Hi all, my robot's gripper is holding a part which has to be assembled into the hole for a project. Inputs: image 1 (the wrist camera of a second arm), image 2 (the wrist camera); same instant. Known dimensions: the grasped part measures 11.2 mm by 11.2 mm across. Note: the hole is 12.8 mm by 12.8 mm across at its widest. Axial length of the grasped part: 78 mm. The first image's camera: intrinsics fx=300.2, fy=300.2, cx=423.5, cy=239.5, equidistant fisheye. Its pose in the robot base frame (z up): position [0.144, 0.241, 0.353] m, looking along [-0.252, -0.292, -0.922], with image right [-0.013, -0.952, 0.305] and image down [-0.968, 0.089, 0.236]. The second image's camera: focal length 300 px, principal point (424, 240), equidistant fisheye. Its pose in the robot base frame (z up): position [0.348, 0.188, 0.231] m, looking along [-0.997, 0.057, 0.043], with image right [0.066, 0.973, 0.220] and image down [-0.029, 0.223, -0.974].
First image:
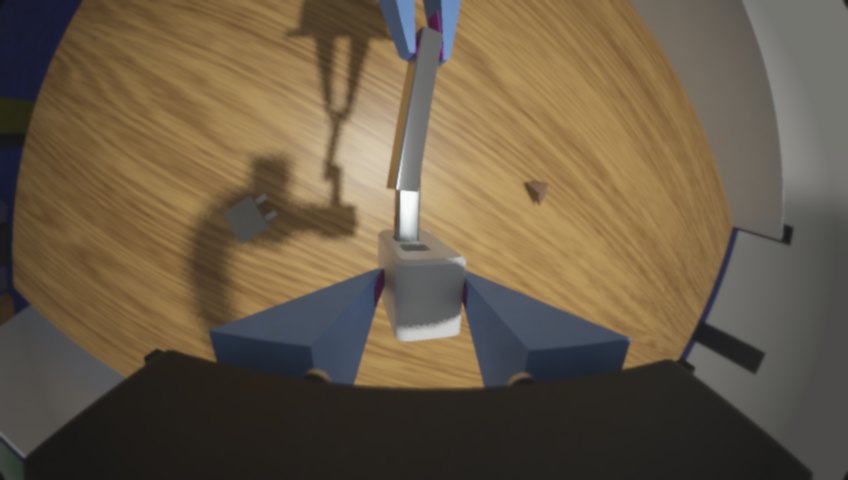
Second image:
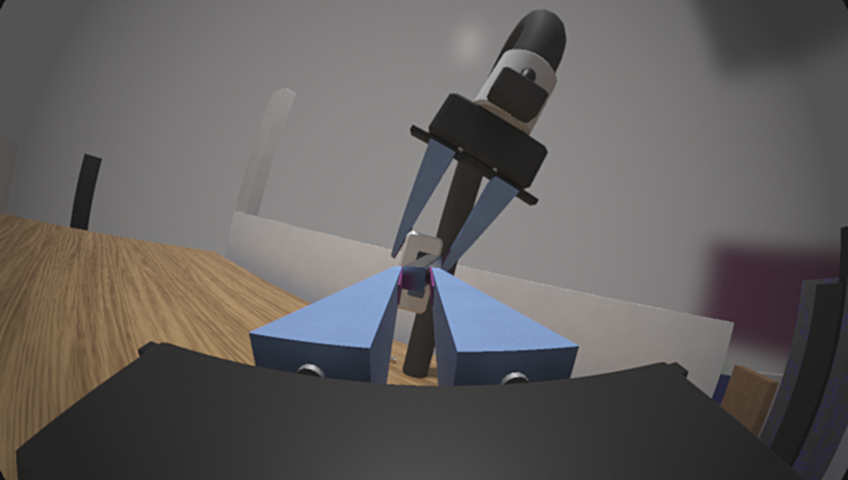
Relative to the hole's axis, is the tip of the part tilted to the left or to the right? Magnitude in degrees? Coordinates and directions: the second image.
right, 9.1 degrees

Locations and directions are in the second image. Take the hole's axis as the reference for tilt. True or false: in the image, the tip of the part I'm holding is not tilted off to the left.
True

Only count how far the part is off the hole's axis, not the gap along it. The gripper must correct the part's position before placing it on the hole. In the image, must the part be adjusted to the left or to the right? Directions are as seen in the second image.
To the left

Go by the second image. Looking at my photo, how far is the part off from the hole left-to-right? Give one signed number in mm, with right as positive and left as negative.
+7.0 mm

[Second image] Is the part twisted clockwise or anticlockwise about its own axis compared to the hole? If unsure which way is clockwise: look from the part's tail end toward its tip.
anticlockwise

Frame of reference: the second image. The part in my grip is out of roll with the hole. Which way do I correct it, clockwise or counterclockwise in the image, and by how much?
Clockwise, by 11.9°.

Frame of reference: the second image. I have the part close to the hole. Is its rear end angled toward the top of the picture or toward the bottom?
Bottom

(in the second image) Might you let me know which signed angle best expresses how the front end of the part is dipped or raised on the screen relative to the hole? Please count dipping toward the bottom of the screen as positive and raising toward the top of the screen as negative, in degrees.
-3.1°

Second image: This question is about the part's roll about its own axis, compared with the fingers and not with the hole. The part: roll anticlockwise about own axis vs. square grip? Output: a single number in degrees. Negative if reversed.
-0.1
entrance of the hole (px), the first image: (414, 247)
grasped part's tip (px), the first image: (401, 190)
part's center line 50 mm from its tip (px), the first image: (419, 84)
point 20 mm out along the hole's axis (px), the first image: (416, 203)
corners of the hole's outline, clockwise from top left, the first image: (398, 244), (424, 243), (432, 250), (403, 251)
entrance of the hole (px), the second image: (423, 260)
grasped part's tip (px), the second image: (433, 262)
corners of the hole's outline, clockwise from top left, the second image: (418, 250), (433, 254), (429, 269), (414, 265)
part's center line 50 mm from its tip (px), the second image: (422, 271)
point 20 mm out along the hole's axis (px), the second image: (423, 261)
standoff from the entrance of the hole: 26.0 mm
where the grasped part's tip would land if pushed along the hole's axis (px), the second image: (432, 261)
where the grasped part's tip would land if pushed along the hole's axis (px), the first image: (400, 248)

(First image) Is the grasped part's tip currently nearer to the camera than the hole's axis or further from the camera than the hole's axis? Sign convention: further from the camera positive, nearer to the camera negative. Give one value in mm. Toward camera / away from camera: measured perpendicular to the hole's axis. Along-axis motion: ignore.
-2.6

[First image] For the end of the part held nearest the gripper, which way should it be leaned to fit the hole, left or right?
left
